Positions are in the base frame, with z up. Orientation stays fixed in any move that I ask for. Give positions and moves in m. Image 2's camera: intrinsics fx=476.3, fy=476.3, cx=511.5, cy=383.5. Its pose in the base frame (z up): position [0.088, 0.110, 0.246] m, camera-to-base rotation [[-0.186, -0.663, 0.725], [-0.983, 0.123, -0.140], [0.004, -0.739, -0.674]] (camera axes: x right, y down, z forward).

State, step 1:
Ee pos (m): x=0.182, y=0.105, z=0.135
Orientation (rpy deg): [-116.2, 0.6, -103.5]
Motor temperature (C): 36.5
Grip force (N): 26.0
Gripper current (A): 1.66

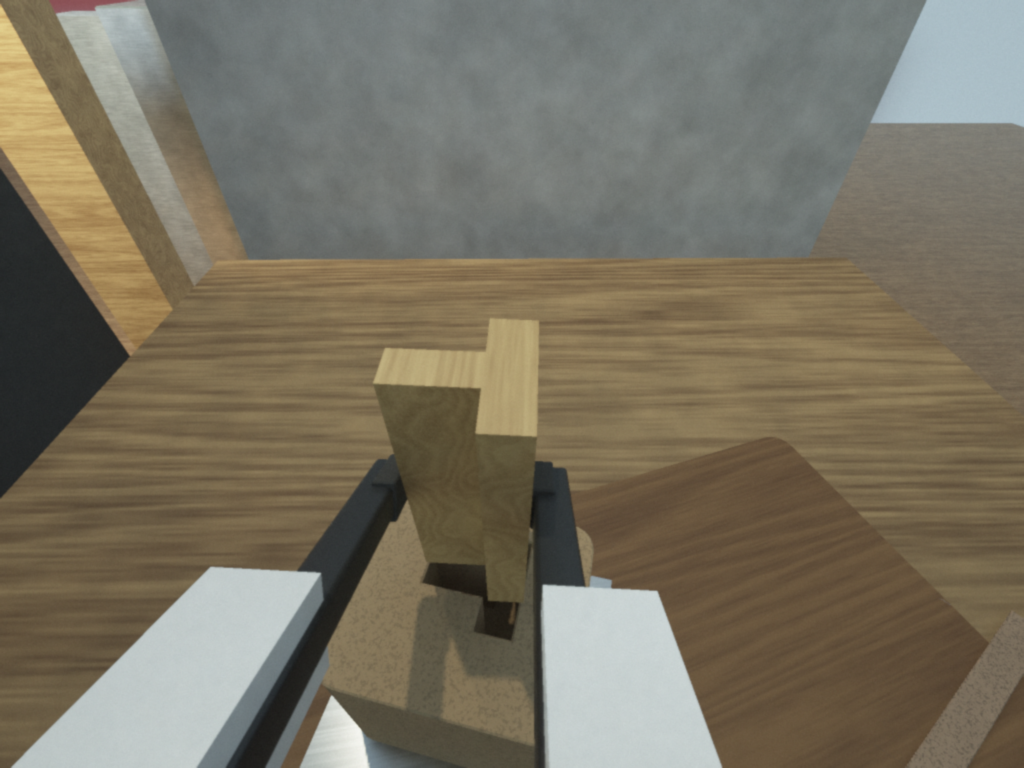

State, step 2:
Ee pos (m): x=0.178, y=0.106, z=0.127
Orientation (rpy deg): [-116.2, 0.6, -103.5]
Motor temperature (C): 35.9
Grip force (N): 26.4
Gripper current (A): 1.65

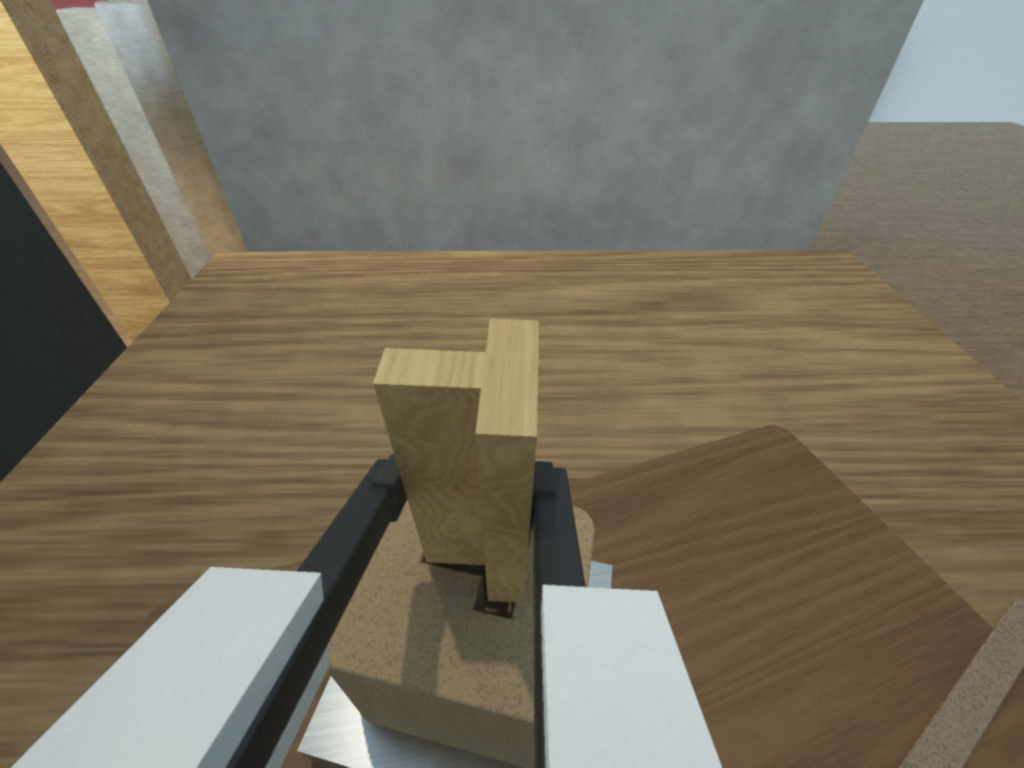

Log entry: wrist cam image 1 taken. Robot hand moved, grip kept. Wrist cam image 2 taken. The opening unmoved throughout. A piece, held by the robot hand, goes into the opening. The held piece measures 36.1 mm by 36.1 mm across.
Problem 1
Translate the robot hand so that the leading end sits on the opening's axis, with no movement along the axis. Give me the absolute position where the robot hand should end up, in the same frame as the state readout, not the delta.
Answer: x=0.177, y=0.107, z=0.127
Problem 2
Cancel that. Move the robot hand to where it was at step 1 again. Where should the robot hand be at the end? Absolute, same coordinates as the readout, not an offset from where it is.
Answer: x=0.182, y=0.105, z=0.135
